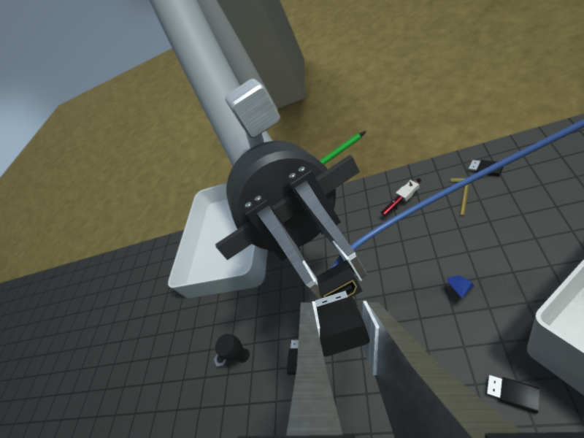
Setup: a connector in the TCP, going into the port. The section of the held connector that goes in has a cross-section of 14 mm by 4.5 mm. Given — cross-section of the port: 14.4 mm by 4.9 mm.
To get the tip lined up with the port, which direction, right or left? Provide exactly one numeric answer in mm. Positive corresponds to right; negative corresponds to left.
5.0
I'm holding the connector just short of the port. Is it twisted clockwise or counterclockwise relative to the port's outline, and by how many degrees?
Clockwise, 12 degrees.
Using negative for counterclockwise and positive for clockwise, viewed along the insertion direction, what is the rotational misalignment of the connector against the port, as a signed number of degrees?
+12°
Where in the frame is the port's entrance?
[341, 293]
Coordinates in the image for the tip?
[331, 299]
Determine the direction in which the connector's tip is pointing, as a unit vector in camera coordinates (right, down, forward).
[-0.02, -0.19, 0.98]
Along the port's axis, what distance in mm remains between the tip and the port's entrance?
6.6 mm
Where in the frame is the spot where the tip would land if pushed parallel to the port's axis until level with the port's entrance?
[330, 293]
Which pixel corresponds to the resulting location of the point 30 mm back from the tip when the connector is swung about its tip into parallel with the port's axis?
[341, 337]
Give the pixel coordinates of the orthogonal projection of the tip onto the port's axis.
[343, 299]
